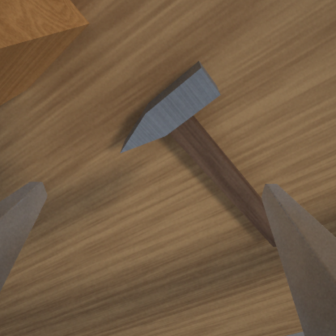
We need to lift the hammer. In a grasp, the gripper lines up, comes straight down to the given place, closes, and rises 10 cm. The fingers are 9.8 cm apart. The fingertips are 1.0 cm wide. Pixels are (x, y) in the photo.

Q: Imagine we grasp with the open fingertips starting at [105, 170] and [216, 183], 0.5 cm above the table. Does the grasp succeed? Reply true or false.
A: false
